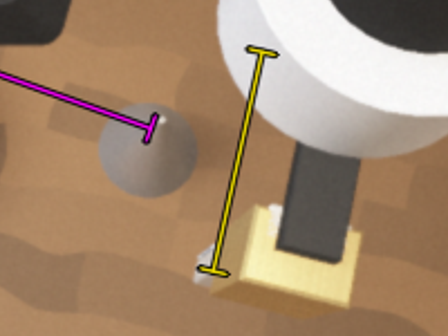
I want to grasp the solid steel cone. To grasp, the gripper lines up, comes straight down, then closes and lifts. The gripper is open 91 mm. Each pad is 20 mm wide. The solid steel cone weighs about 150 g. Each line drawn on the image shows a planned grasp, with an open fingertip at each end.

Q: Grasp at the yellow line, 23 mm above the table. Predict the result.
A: The fingers miss it, and close on air.
